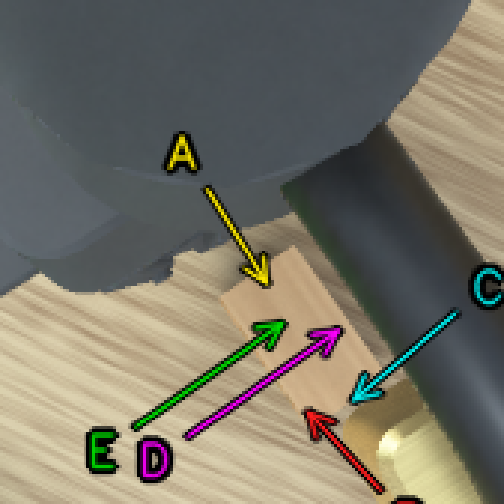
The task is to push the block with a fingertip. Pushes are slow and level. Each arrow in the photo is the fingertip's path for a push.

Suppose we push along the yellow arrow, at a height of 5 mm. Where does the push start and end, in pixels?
From [207, 189] to [266, 282]

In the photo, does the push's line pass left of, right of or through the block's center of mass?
Through it

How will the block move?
It slides along with almost no turn.
